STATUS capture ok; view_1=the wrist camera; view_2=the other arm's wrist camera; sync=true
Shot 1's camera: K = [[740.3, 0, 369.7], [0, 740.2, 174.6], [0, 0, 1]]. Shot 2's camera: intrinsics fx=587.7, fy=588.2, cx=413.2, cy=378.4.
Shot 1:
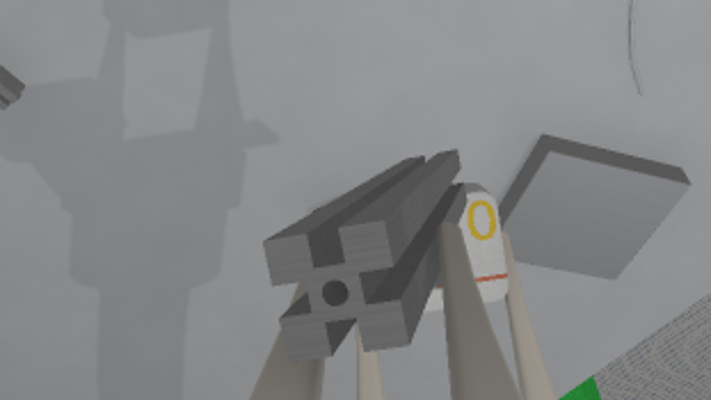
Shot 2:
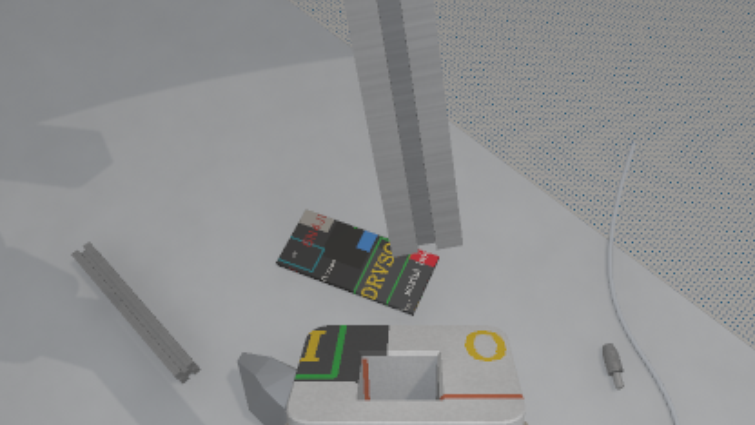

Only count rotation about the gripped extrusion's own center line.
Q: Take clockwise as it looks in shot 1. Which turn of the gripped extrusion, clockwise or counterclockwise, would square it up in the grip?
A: Clockwise
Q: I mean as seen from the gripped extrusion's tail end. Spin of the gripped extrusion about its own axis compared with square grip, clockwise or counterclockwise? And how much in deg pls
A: Counterclockwise, 11°
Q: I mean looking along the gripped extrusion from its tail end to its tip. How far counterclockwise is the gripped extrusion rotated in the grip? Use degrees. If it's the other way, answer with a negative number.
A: +11
